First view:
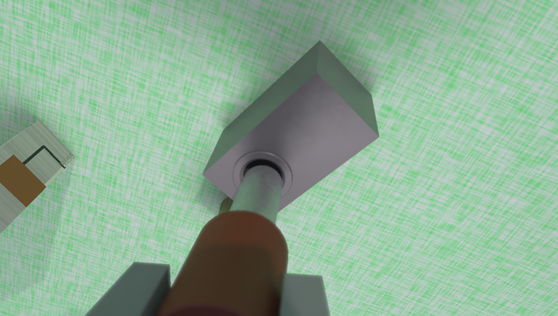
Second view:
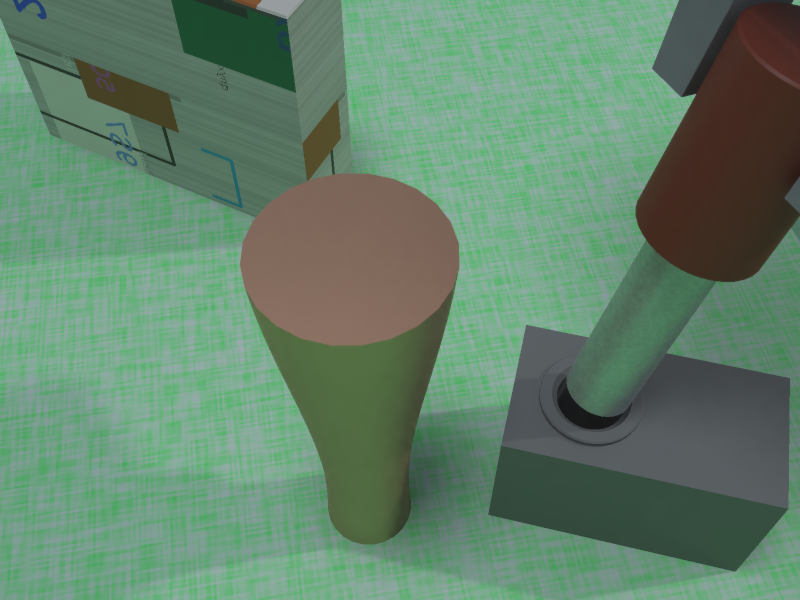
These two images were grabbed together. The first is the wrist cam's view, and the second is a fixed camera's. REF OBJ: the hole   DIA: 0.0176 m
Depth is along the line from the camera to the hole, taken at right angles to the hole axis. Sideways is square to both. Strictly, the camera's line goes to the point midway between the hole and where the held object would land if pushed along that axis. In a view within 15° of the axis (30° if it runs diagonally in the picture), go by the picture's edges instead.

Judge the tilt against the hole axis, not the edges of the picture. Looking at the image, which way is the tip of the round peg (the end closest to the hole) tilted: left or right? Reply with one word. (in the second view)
left

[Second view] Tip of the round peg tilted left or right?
Left

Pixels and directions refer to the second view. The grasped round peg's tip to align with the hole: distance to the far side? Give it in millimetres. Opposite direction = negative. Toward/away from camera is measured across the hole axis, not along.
0

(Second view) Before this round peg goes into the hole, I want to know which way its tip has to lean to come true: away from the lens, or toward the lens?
Away from the lens
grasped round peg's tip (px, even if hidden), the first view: (262, 183)
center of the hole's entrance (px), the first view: (262, 178)
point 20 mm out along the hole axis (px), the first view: (255, 205)
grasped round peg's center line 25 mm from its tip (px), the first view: (255, 207)
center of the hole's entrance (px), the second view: (591, 396)
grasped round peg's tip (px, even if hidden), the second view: (597, 389)
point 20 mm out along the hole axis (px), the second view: (605, 354)
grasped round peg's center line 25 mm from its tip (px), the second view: (636, 329)
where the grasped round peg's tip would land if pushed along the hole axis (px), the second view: (594, 398)
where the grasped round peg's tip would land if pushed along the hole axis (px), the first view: (264, 177)
